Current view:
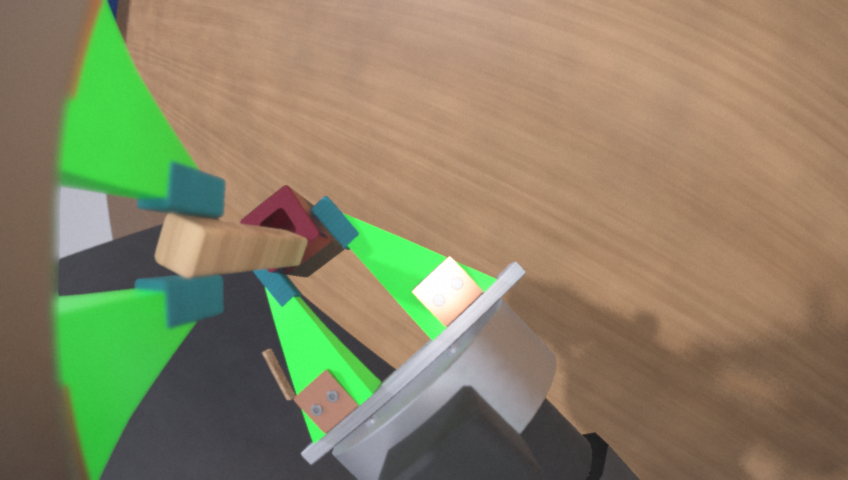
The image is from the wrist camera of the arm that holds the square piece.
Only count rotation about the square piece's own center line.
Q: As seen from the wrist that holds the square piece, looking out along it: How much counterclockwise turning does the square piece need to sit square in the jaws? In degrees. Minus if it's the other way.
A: 19
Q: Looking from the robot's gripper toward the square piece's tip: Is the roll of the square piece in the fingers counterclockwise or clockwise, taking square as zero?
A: Clockwise
